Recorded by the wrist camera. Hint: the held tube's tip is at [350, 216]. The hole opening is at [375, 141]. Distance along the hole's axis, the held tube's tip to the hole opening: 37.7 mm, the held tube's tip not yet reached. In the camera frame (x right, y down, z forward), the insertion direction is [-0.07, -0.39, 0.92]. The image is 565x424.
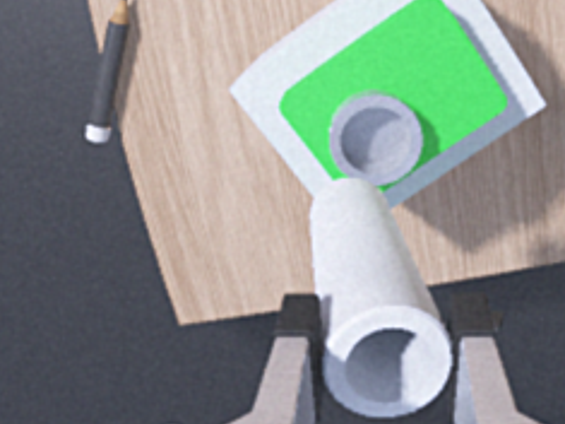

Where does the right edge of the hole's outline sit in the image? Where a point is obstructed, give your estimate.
[410, 137]
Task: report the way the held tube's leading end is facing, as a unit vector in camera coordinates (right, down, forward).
[-0.13, -0.34, 0.93]
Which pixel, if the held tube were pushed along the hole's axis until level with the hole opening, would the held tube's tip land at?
[348, 183]
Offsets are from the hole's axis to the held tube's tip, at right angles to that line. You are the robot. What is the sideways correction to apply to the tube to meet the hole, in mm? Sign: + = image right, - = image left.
+13.2 mm
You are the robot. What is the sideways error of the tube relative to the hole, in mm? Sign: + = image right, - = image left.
-13.2 mm
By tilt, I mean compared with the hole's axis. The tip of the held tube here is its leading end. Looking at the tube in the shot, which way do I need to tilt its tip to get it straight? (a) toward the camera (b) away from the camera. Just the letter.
a
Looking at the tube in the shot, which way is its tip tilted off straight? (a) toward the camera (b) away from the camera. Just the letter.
b
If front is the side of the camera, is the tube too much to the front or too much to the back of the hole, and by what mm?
Too much to the back, 17.1 mm.
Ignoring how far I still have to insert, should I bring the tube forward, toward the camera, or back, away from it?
I should bring it forward.
